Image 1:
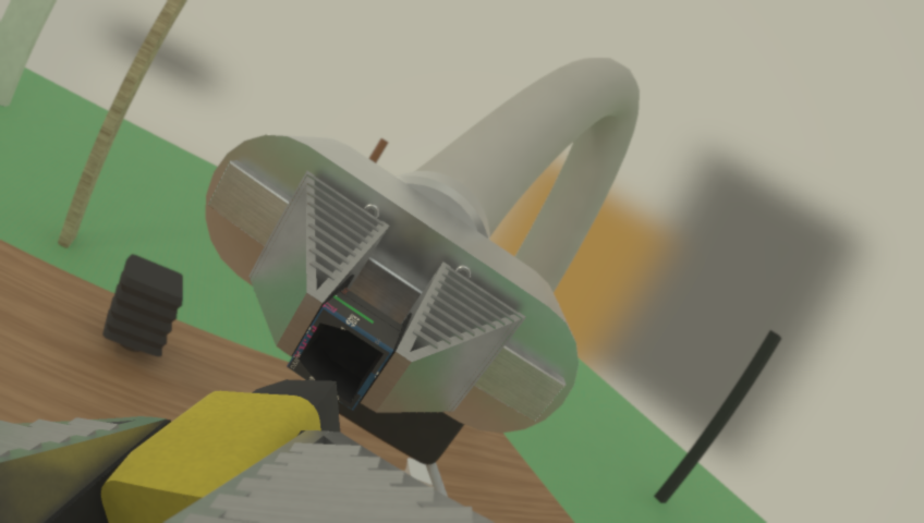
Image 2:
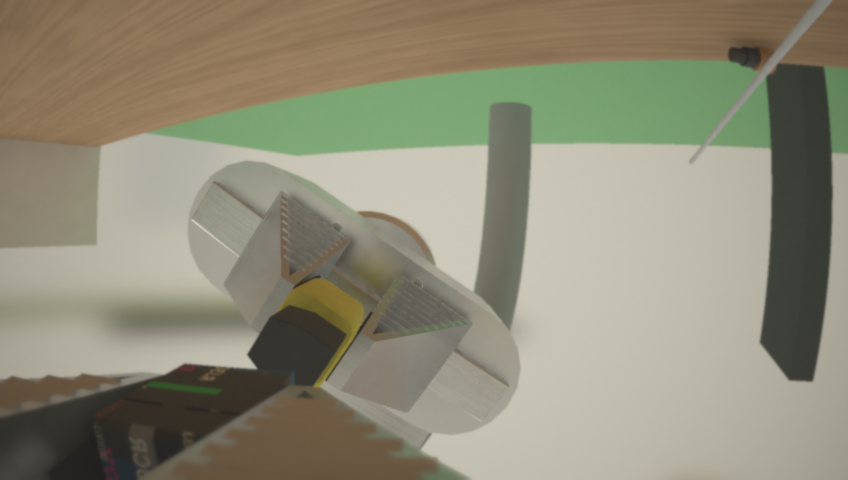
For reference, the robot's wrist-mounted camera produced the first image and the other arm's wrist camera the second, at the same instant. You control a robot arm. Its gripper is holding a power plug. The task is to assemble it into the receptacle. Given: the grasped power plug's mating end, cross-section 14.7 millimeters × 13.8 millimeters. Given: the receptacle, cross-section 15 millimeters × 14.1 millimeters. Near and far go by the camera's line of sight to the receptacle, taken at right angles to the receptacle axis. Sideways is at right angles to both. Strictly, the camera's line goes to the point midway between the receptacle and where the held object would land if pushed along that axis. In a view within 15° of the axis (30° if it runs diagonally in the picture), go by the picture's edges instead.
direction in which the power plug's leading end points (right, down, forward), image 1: [0.01, -0.10, 1.00]
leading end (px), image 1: (298, 417)
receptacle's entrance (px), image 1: (337, 360)
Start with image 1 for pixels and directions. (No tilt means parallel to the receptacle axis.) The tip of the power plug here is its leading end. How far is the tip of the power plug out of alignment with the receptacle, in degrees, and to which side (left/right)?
2 degrees, right
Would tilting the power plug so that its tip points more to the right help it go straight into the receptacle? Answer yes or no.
no
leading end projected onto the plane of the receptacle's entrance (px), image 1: (330, 370)
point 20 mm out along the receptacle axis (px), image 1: (313, 394)
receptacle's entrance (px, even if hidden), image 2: (243, 419)
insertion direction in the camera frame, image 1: [-0.02, -0.12, 0.99]
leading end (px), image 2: (287, 357)
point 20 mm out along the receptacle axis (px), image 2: (281, 379)
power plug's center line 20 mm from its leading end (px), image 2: (309, 335)
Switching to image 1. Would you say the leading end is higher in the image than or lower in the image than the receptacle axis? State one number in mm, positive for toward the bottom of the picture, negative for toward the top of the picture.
2.5
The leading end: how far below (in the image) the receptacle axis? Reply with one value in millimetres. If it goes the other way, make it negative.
2.5
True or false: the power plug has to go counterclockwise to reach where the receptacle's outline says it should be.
False.
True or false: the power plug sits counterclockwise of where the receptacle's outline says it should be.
True.
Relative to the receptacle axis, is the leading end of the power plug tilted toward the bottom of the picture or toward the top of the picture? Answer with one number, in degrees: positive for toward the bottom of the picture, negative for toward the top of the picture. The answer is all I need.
1
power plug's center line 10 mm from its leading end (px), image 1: (279, 441)
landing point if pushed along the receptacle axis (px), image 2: (240, 401)
